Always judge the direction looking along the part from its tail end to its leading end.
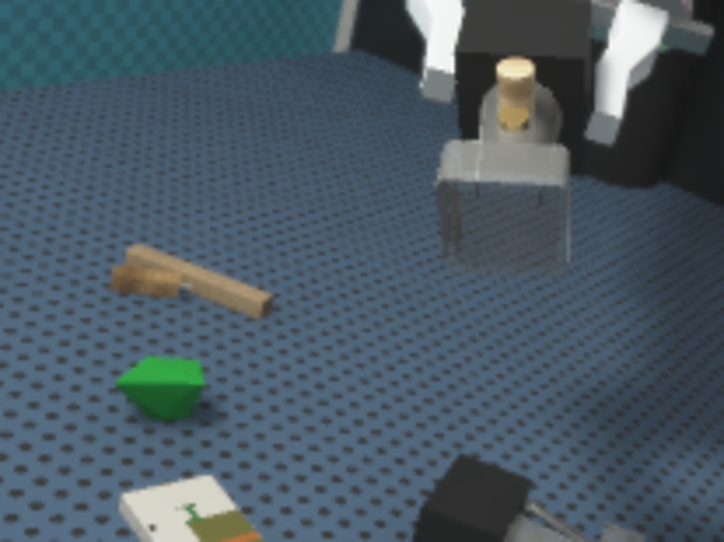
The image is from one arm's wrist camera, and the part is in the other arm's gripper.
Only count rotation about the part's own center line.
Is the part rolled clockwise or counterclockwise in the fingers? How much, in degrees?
clockwise, 14°
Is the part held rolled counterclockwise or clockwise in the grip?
clockwise
